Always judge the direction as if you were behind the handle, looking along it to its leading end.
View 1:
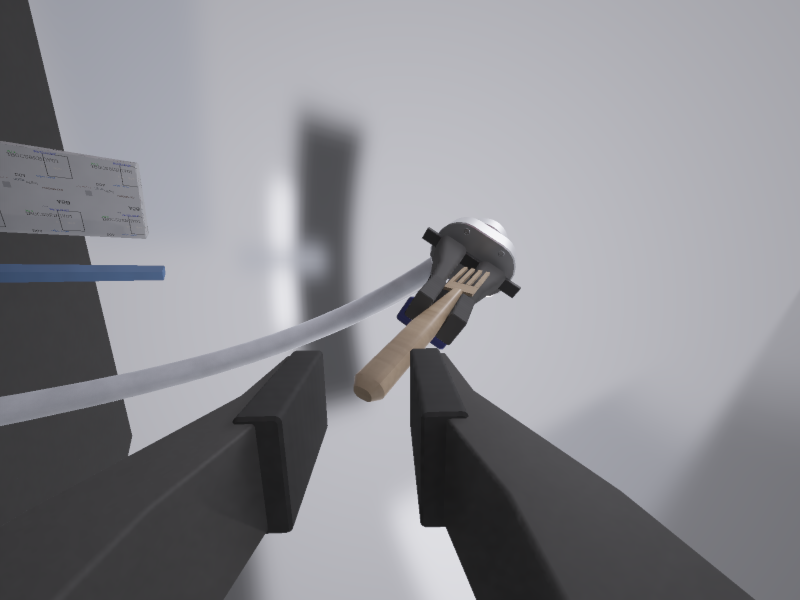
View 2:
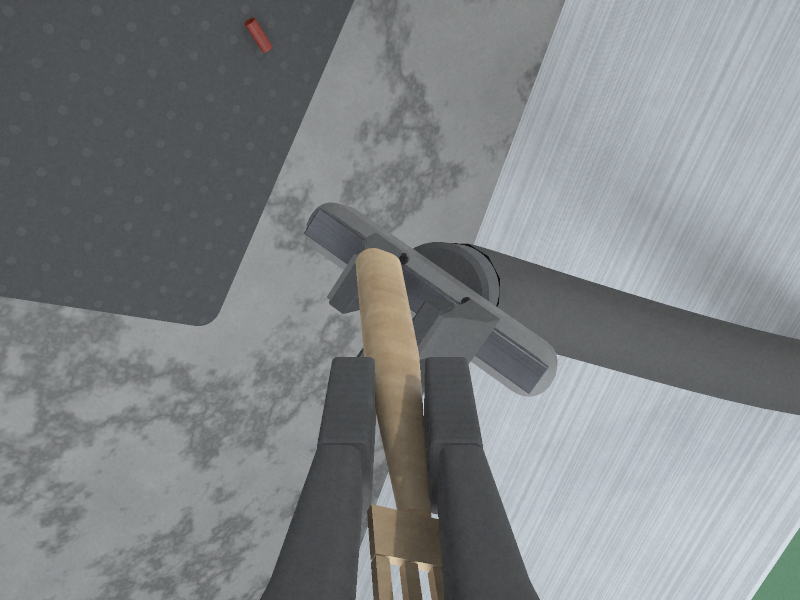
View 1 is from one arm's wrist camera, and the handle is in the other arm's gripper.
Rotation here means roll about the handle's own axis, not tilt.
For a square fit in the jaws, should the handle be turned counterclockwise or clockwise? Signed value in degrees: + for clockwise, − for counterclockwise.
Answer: -26
